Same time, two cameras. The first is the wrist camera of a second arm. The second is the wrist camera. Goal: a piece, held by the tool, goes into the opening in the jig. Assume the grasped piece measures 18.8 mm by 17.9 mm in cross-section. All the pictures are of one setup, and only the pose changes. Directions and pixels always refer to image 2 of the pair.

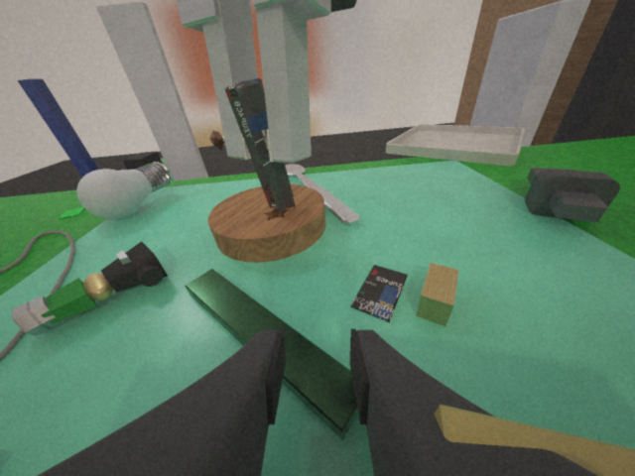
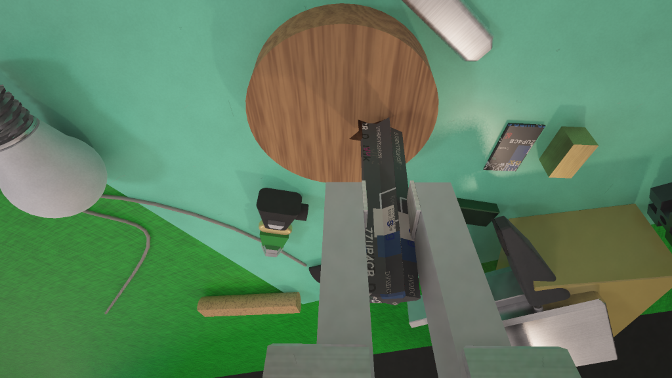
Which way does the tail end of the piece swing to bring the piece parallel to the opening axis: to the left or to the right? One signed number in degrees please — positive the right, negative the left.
2
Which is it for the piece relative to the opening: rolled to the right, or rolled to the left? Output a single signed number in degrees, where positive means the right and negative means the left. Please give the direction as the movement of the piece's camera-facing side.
-18
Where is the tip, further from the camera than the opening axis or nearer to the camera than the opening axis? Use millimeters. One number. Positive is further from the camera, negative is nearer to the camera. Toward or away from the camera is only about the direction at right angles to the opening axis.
-4.8
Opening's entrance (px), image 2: (370, 133)
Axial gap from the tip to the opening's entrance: 4.4 mm

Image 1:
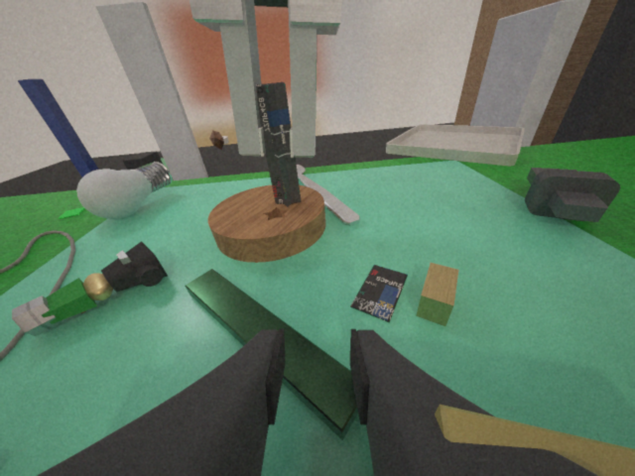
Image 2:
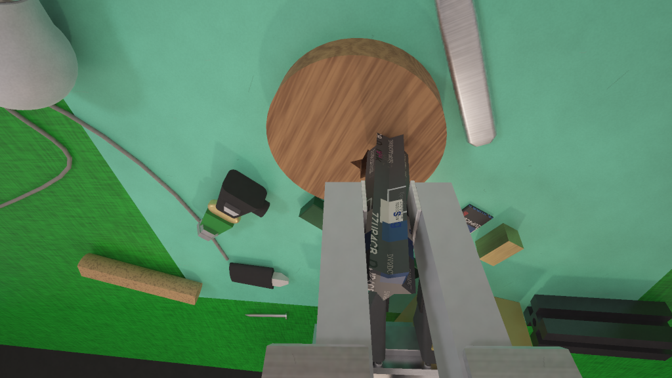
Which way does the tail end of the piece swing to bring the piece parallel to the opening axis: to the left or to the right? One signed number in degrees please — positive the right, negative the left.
0
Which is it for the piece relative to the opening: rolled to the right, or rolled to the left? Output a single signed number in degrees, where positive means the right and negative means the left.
-26
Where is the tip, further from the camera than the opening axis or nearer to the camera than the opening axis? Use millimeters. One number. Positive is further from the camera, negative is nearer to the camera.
-12.9
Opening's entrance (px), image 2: (370, 165)
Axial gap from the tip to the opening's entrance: 1.9 mm
